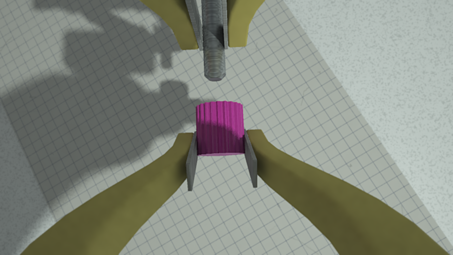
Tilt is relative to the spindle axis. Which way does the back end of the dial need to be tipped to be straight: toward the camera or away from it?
The back end needs to be tipped away from the camera.
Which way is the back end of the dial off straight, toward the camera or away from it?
Toward the camera, by 3°.
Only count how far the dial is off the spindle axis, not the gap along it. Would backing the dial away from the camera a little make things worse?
Yes
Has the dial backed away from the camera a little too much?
Yes
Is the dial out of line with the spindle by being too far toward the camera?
No
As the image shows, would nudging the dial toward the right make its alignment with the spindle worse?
Yes
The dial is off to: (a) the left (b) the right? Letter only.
b
